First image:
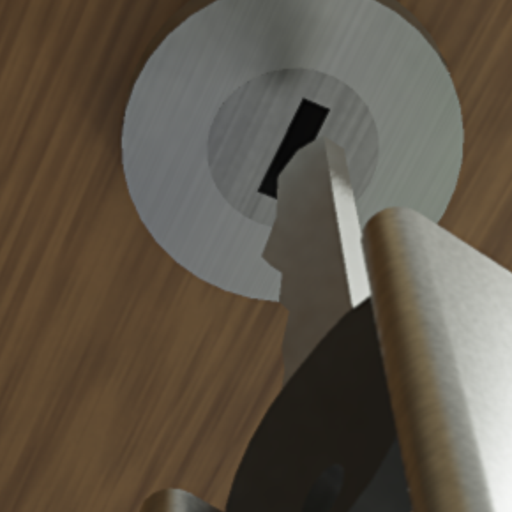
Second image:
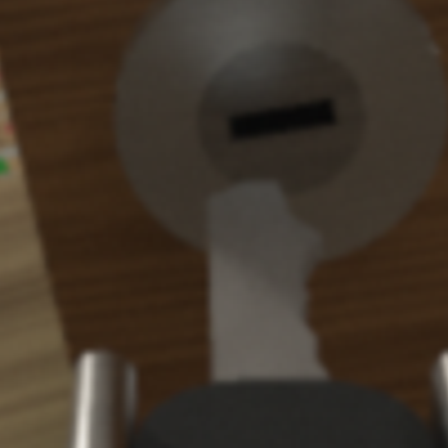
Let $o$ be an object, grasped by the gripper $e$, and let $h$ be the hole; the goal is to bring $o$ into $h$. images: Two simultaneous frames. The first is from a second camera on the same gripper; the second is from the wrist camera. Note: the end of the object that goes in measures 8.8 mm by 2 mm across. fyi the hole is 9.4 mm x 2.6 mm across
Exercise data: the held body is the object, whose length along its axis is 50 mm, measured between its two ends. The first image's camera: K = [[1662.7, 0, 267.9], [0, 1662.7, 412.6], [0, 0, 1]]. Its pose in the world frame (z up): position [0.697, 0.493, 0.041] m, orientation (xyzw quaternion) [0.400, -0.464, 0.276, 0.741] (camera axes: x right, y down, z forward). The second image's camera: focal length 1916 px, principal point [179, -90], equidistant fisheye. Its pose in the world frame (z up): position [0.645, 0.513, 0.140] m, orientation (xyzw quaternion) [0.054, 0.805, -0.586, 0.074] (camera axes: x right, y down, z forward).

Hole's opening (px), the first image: [293, 150]
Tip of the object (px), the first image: [298, 169]
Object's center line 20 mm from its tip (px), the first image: [313, 286]
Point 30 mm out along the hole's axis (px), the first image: [315, 318]
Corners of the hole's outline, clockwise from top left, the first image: [302, 97], [330, 108], [283, 202], [256, 191]
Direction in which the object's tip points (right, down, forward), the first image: [-0.04, -0.53, 0.85]
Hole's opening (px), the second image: [282, 120]
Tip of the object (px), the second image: [260, 192]
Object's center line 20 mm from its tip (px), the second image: [271, 313]
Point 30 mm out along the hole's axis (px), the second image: [302, 288]
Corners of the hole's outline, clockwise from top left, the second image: [226, 115], [332, 97], [337, 124], [231, 142]
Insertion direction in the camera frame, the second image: [0.00, -0.31, 0.95]
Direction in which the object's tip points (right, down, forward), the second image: [0.00, -0.31, 0.95]
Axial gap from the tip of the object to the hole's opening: 10.6 mm
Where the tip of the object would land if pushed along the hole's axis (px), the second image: [256, 138]
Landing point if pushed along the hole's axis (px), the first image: [291, 119]
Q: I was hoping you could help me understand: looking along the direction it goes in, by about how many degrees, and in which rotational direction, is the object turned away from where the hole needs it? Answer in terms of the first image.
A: 11° clockwise
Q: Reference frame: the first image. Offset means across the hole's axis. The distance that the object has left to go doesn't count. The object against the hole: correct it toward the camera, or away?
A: away
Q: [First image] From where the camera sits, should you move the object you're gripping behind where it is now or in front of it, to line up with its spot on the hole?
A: Behind
